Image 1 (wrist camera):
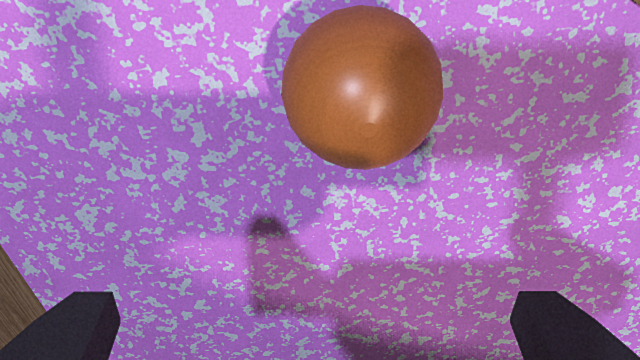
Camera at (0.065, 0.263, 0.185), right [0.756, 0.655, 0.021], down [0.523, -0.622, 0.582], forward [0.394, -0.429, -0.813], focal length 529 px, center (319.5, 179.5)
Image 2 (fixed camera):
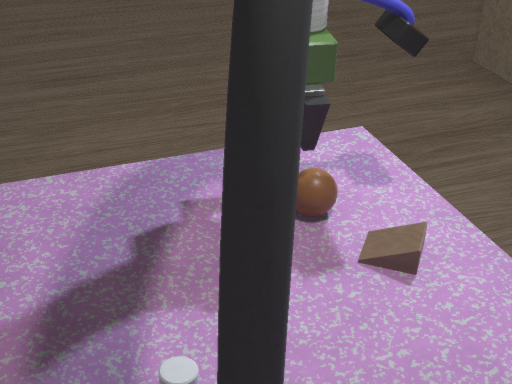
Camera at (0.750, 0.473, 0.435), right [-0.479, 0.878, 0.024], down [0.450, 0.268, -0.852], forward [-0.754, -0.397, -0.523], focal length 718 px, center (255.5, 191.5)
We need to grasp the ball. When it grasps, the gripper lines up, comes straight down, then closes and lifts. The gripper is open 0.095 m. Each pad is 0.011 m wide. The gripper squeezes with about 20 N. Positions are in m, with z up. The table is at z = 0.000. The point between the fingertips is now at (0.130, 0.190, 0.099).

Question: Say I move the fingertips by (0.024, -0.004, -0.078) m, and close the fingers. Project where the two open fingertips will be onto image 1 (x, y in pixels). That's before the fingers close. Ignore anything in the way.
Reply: (228, 178) and (477, 179)

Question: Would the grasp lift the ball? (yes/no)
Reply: no

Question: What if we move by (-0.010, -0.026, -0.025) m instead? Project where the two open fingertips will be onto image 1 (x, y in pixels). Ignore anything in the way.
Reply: (65, 268) and (393, 268)

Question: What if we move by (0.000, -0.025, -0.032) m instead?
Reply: (107, 265) and (417, 265)

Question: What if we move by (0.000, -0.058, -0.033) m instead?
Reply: (59, 319) and (343, 318)
